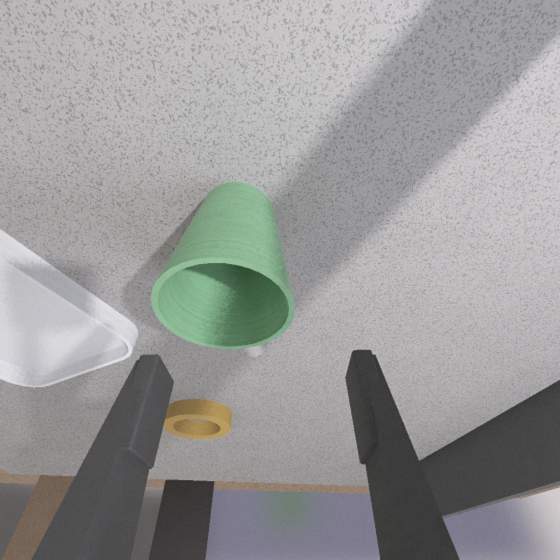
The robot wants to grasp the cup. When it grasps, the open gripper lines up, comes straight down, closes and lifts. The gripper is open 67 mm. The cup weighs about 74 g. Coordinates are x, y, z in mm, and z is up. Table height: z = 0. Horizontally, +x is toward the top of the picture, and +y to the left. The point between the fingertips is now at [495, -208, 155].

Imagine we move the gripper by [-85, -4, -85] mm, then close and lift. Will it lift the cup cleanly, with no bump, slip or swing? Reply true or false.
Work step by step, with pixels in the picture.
Open fingertips: [229, 323] and [317, 321]
Their height above the table: 70 mm
Way in: a finger hits the cup at [221, 348].
Answer: false

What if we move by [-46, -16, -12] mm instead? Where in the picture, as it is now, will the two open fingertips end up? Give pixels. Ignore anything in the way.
[228, 392] and [360, 389]

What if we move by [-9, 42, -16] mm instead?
[85, 347] and [241, 343]
